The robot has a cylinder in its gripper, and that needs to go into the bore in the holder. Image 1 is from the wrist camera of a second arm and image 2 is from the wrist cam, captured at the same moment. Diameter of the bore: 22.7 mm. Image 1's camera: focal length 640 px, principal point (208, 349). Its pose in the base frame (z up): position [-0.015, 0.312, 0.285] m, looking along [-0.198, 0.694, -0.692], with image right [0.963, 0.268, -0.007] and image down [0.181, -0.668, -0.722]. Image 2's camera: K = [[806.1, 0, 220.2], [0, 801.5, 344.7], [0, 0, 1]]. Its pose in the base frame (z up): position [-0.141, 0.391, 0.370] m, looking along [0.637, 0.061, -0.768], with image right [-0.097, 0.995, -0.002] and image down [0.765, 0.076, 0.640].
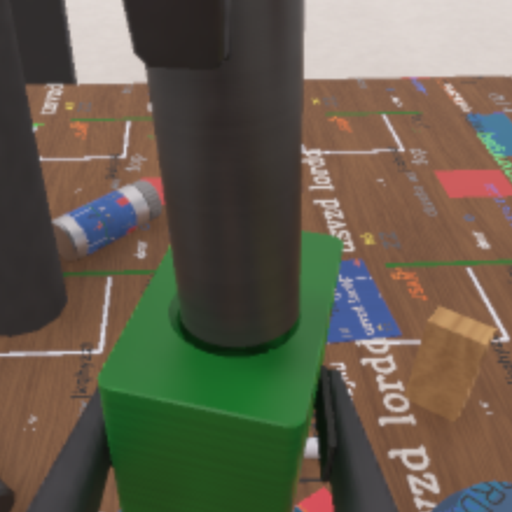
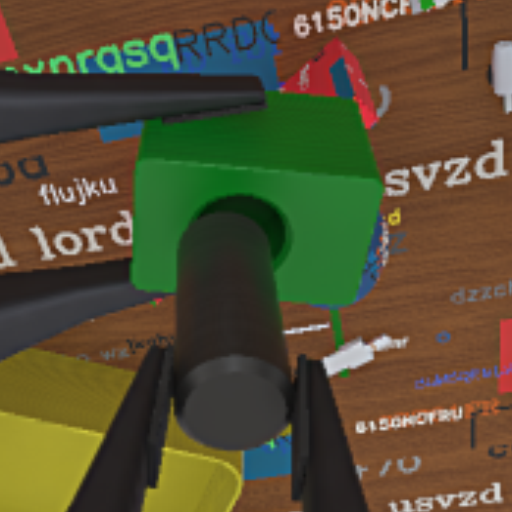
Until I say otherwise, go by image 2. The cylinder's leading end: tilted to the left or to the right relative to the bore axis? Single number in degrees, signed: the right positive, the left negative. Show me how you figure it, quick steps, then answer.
Leading end at (223, 250)
50 mm back along its center line: (232, 375)
If it were straight, that would be at (223, 393)
The difference has a component of 9.8 px to the right
At about 5.22 px/mm, that's 9.8 / 5.22 = 1.9 mm
Its rear end leans asin(1.9 / 50) = 2° that way, so its leading end points to the left
Answer: -2
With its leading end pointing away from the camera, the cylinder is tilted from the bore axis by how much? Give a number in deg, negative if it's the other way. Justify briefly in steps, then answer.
If it were straight, the cylinder would be seen about 33° from end-on
It's seen about 28° from end-on
Its rear end leans 33 - 28 = 5° nearer to the camera, so its leading end points further from the camera
Answer: 5
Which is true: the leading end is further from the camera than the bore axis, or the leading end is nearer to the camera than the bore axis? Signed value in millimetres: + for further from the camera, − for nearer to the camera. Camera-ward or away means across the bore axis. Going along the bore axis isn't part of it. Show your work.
Image 2: leading end at (223, 250), bore at (239, 239)
Image 1: leading end at (240, 315), bore at (234, 311)
Let g be the gap along the axis, d the offset away from image 2's camera, and s the offset to the right in image 2
s ≈ -3.9 mm
In image 2 it looks 2.5 mm out along the axis: 0.54 g + 0.84 d + 0.02 s = 2.5
In image 1 it looks -0.8 mm out along the axis: 0.76 g - 0.07 d + 0.65 s = -0.8
Solving: g = 2.4 mm, d = 1.5 mm
Answer: 1.5
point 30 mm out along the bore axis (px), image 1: (240, 171)
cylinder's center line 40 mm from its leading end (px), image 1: (226, 103)
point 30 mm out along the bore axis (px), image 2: (241, 315)
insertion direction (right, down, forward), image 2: [0.00, -0.65, 0.76]
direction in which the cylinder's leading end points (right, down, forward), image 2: [-0.03, -0.57, 0.82]
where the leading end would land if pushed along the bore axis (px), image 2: (223, 245)
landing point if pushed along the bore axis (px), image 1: (240, 324)
